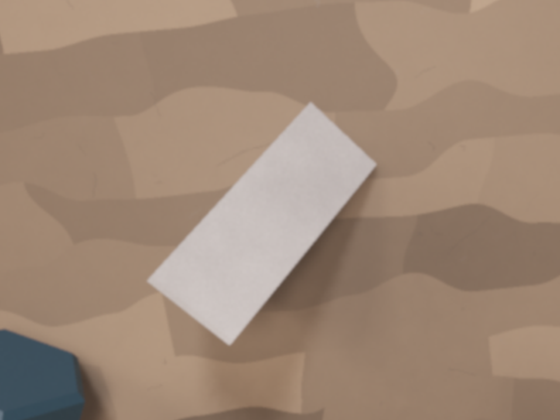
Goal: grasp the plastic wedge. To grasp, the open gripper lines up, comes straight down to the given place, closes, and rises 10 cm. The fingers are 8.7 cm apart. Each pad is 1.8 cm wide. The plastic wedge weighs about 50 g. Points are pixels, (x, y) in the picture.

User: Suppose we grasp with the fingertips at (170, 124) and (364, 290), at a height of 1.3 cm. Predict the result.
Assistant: It's held firmly, and lifts cleanly.
